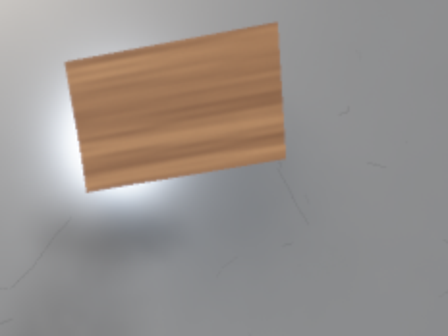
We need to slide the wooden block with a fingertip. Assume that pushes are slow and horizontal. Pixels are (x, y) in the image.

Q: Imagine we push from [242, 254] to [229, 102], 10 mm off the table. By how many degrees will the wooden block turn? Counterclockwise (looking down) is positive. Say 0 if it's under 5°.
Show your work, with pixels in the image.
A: In the image, it goes mostly up.
The center of mass is at [168, 115]. Projected to the push's height, it's at [163, 118].
The push's line passes right of the center of mass.
Pushing up, right of the center of mass, turns it counterclockwise.
Answer: 35
